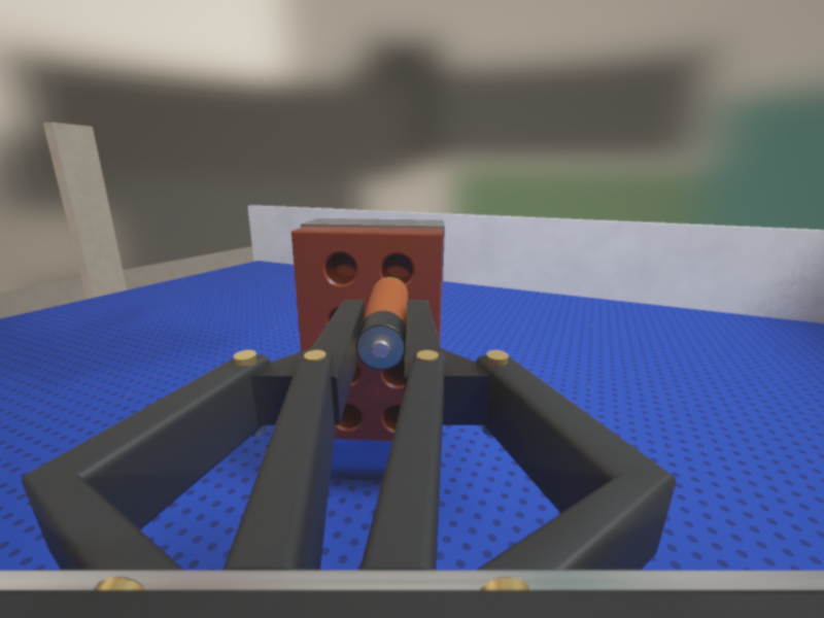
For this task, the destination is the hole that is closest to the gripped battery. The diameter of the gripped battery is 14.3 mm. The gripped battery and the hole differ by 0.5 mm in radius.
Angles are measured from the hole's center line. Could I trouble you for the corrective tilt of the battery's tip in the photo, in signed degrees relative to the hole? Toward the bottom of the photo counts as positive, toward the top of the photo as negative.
+2°
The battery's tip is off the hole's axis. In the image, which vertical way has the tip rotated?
Up
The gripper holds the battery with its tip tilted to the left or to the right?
The tip is tilted to the left.
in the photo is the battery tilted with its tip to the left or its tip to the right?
left
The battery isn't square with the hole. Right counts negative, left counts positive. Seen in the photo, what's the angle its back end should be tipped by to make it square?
3°
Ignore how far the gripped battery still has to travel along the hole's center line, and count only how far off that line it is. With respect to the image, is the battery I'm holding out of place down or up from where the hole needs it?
down
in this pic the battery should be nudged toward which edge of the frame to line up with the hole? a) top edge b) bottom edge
a
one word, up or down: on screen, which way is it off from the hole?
down
